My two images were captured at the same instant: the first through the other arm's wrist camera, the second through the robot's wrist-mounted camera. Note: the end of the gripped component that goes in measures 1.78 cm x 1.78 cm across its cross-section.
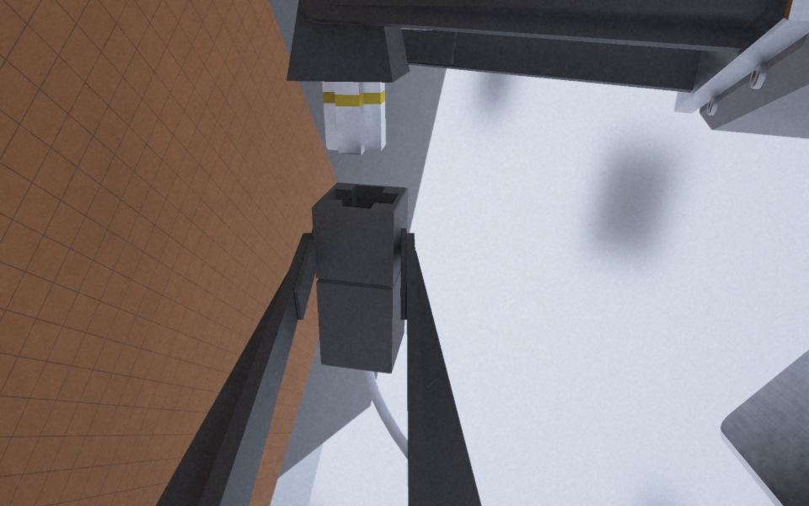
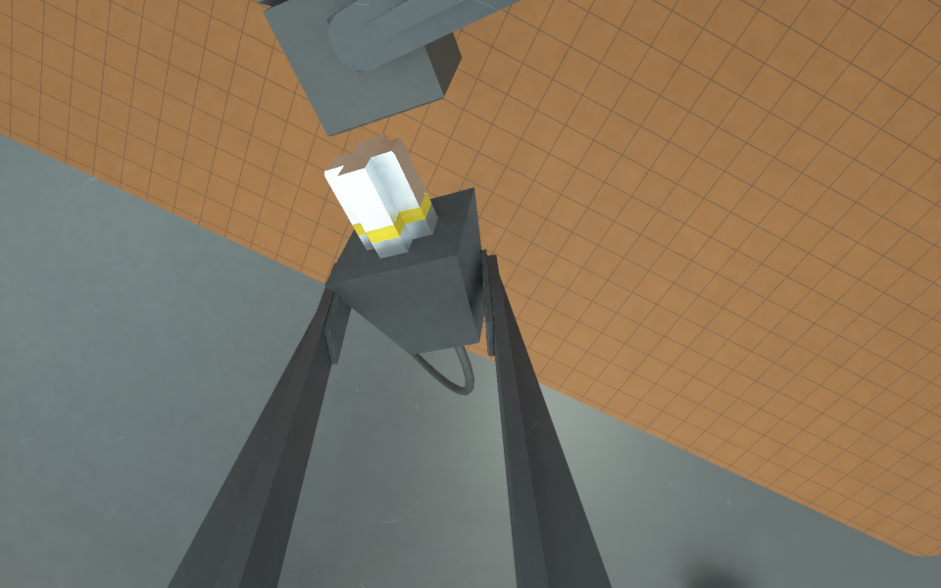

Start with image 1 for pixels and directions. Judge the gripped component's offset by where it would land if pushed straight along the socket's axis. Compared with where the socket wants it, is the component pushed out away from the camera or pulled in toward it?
Pushed out

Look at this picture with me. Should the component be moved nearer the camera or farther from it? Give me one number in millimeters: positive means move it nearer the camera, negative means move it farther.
+17 mm

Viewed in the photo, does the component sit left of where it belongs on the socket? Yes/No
Yes

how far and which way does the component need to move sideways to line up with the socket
2 mm right
